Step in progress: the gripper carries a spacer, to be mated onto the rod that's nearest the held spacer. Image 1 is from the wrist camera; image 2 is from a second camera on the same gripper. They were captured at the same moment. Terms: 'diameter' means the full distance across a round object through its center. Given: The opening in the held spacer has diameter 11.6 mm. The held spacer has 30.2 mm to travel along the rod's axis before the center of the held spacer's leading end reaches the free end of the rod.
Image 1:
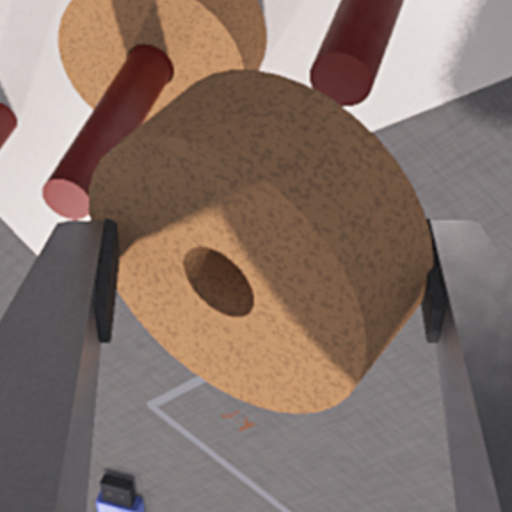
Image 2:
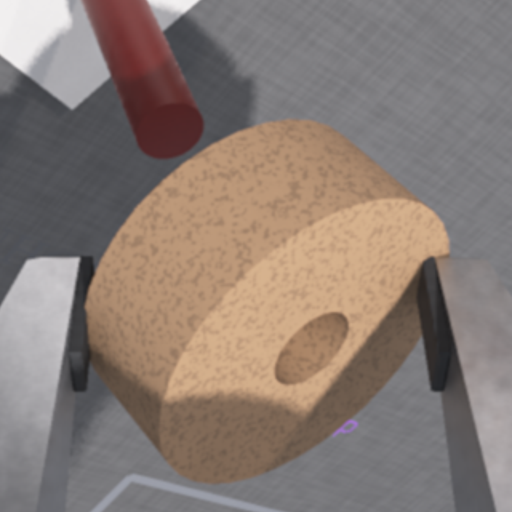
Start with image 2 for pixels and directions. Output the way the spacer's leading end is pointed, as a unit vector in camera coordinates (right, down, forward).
[-0.57, -0.59, 0.57]
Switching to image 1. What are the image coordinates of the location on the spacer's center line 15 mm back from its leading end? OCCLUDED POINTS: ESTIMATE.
(230, 270)
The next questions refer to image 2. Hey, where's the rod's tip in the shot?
(170, 131)
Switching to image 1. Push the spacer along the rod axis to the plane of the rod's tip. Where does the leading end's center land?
(340, 86)
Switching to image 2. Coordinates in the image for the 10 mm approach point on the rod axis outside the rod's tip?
(188, 173)
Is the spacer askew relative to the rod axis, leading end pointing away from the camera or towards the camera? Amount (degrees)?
Towards, 6°
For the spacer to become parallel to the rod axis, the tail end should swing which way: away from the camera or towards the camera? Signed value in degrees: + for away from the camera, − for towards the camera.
-6
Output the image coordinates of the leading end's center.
(229, 263)
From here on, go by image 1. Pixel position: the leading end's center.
(291, 208)
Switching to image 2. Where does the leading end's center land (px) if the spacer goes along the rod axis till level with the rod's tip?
(169, 125)
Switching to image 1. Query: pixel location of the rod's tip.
(340, 80)
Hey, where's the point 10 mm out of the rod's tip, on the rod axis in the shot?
(325, 117)
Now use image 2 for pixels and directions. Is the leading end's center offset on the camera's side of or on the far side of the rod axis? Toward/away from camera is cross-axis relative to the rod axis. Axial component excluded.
Camera's side
